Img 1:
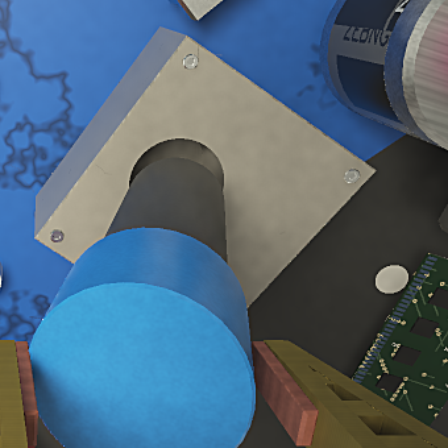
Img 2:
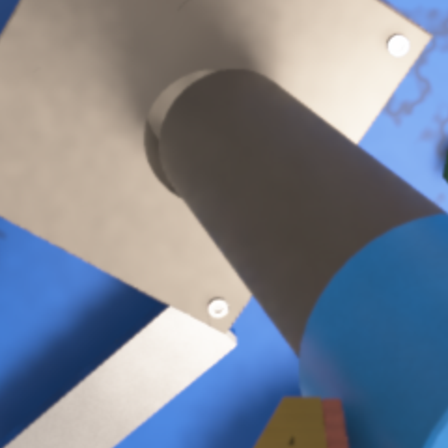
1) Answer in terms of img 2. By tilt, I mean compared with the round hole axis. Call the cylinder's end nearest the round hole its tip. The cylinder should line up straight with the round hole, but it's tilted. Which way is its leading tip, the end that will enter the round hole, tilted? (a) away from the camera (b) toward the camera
b
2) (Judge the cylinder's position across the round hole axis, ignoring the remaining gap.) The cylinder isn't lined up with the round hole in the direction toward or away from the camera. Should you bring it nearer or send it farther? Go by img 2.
Farther
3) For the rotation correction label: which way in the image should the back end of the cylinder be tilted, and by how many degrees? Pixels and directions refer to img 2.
Left, 13°
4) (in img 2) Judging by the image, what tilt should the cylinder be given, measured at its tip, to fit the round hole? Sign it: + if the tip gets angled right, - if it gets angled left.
13°
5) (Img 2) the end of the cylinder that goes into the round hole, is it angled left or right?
left
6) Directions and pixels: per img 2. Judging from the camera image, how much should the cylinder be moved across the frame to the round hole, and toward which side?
2.3 mm toward the left
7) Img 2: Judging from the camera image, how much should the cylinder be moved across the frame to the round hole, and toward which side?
2.3 mm toward the left
